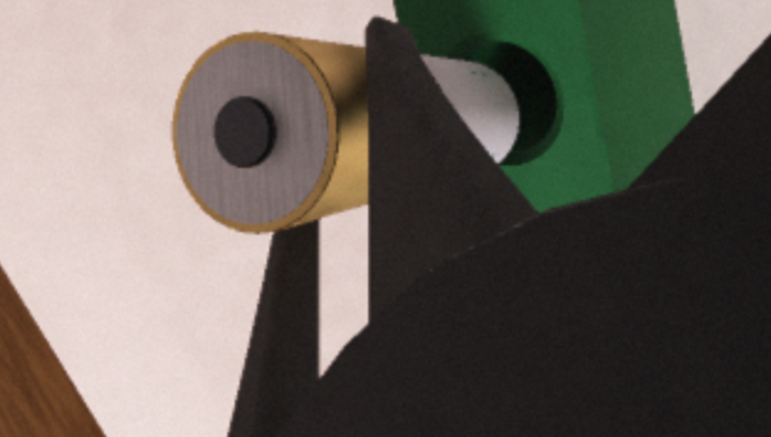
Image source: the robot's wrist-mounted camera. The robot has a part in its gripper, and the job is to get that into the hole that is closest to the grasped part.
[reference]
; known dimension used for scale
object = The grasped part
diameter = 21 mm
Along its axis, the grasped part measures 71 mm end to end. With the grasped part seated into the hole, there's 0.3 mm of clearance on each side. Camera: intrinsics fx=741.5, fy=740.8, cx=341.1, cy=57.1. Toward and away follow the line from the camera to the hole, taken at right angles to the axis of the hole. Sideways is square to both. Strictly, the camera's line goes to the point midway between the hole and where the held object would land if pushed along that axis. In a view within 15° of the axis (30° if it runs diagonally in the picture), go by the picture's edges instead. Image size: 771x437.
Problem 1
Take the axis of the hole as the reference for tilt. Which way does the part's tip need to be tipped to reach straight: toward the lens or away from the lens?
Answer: Toward the lens, by 16°.
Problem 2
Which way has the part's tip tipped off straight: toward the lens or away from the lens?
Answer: Away from the lens, by 16°.
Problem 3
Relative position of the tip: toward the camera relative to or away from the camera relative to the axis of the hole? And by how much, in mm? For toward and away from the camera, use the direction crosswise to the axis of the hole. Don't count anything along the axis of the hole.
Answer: Away, 6.1 mm
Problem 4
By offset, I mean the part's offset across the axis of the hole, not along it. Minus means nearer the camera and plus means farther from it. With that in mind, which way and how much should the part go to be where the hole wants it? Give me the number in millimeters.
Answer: -6.1 mm
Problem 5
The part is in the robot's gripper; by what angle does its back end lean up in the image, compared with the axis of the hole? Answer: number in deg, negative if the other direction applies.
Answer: 8
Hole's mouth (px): (496, 99)
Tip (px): (463, 117)
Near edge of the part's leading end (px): (512, 90)
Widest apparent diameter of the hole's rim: 118 px
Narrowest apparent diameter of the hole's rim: 102 px
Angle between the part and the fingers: 46 degrees
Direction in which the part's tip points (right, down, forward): [0.46, 0.05, 0.88]
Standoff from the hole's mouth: 3.1 mm
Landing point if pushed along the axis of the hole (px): (471, 112)
